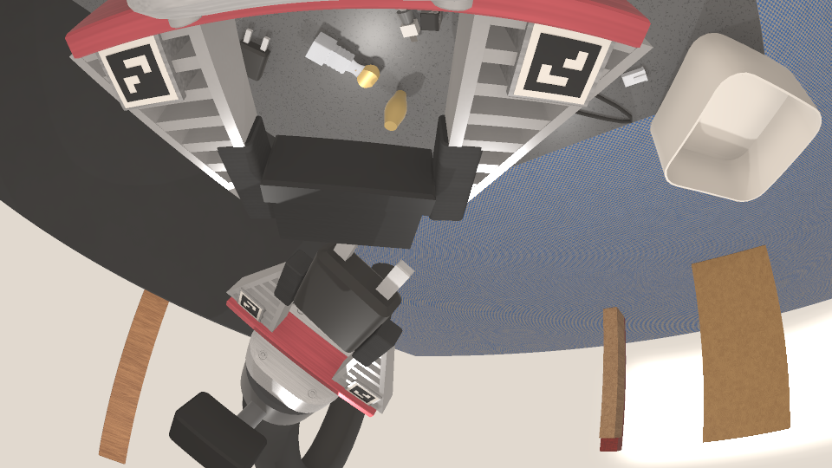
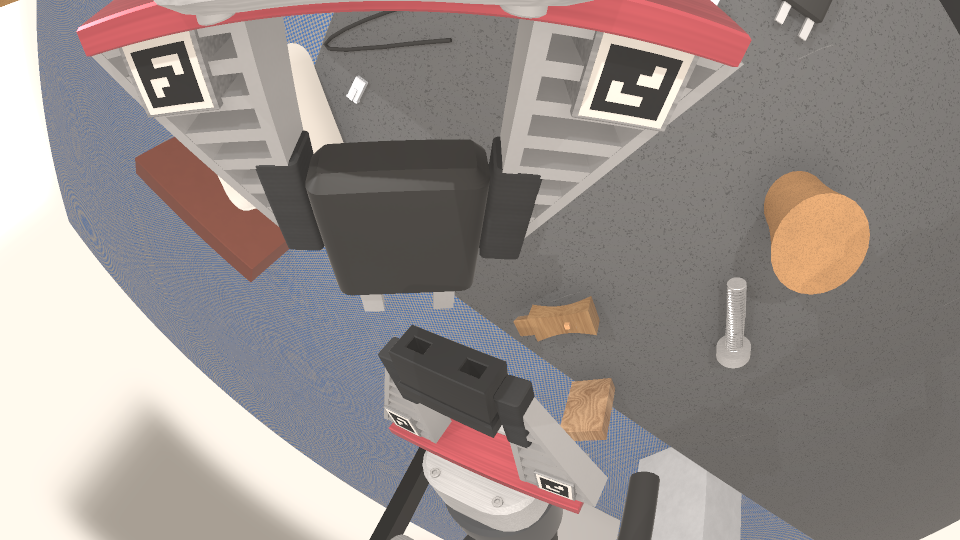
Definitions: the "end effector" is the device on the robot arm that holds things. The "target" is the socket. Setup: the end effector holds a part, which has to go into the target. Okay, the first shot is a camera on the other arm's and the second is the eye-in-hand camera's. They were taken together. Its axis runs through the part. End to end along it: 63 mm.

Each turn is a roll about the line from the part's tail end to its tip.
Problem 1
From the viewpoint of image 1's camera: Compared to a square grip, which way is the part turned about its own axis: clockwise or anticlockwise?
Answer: clockwise
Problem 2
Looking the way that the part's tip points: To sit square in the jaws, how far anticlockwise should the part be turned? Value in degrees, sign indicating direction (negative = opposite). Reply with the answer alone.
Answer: -6
